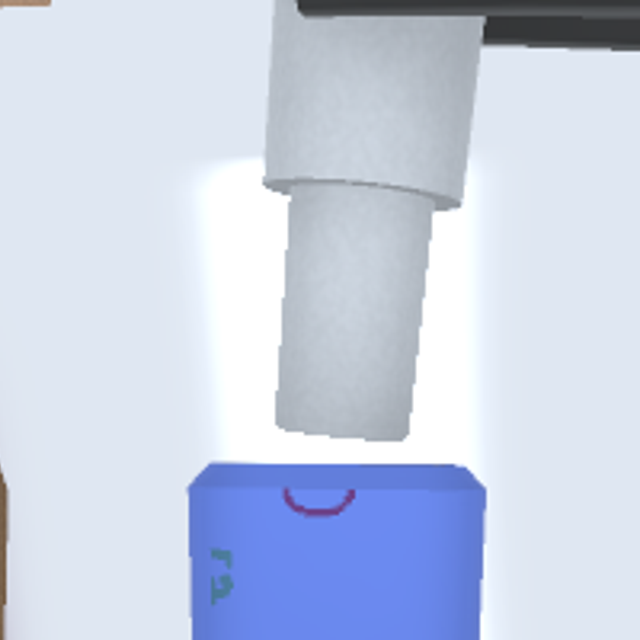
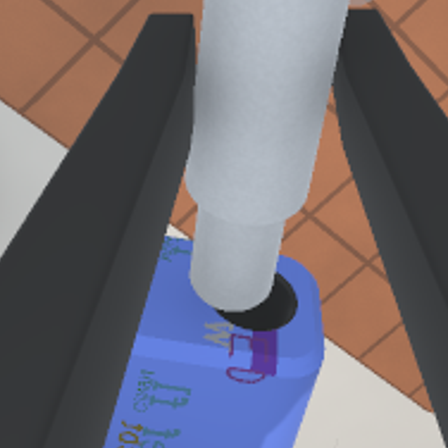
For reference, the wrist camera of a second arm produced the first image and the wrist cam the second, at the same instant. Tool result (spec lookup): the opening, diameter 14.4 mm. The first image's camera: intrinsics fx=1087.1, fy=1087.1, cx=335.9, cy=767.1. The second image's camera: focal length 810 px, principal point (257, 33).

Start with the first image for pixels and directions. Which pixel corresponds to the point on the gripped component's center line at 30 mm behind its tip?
(371, 101)

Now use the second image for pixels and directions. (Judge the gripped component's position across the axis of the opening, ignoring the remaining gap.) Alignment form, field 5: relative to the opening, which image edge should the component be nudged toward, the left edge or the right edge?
Right edge

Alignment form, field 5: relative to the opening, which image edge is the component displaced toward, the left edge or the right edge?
Left edge

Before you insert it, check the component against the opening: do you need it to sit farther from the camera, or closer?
Farther

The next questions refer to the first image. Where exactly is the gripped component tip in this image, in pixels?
(341, 434)

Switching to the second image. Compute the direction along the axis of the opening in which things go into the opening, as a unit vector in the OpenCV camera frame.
[-0.21, 0.88, 0.43]

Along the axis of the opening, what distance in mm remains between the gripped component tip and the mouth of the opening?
3.0 mm

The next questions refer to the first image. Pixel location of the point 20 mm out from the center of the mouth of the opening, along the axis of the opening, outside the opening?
(342, 262)

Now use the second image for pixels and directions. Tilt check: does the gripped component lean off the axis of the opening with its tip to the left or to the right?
Right

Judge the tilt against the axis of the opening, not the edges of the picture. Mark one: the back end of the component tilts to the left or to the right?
left

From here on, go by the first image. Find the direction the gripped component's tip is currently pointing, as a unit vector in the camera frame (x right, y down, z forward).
[-0.09, 0.93, 0.36]

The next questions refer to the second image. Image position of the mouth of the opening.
(252, 294)

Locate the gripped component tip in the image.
(231, 279)

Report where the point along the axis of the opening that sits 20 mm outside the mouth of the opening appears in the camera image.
(278, 203)

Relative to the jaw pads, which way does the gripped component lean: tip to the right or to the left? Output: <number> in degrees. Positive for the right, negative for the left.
-9

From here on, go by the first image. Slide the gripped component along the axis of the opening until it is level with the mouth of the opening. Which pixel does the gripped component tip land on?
(341, 463)

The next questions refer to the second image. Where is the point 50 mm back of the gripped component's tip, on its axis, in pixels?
(271, 26)

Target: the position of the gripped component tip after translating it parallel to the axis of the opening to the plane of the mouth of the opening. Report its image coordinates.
(227, 292)

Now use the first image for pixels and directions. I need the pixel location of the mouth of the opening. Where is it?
(340, 463)

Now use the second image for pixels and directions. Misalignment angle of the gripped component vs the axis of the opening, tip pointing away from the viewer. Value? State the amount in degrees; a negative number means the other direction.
6

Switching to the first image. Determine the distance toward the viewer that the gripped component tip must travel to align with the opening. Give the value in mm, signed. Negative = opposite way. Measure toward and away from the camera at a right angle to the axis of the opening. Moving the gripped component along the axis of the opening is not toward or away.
-4.4
